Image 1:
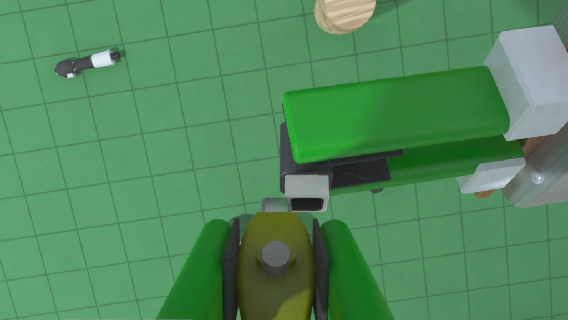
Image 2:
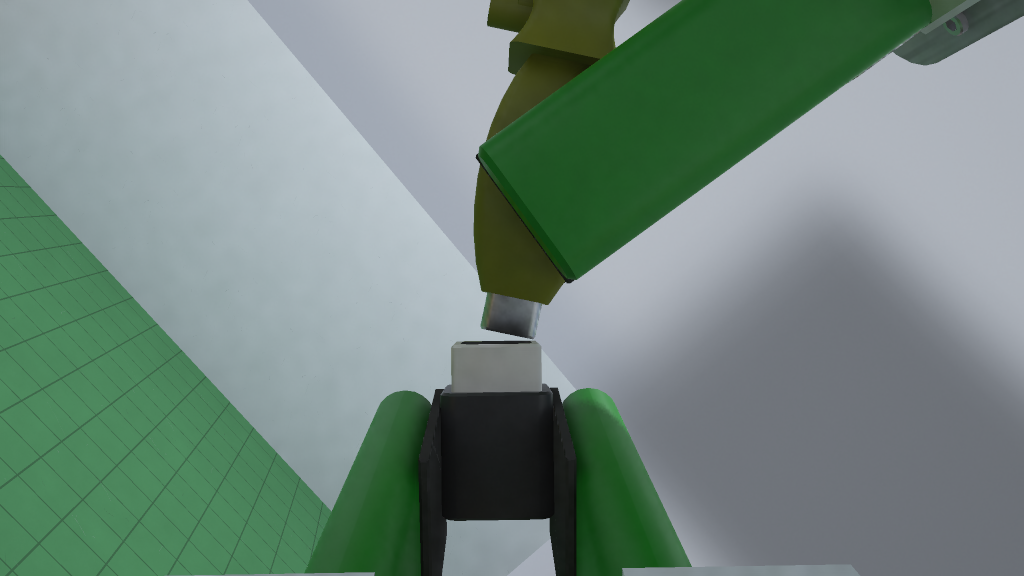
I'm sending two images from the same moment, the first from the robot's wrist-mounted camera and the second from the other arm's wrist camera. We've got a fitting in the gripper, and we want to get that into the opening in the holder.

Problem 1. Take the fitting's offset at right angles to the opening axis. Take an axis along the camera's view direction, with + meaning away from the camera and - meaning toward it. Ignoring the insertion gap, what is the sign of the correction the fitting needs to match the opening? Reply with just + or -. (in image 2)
-
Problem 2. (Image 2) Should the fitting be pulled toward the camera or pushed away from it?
pulled
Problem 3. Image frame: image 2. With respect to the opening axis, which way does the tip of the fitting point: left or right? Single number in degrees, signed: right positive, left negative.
-12
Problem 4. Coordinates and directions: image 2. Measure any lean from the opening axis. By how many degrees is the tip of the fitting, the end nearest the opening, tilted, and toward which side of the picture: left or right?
12° to the left
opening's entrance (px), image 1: [306, 204]
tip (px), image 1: [276, 205]
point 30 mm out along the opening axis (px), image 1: [308, 309]
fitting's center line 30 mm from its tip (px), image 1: [275, 303]
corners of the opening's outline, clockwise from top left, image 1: [290, 198], [323, 198], [320, 210], [289, 210]
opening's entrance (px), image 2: [496, 342]
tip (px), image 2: [507, 333]
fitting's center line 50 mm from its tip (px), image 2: [572, 19]
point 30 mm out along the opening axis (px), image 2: [493, 136]
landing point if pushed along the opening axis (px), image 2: [507, 339]
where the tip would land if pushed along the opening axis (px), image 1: [276, 202]
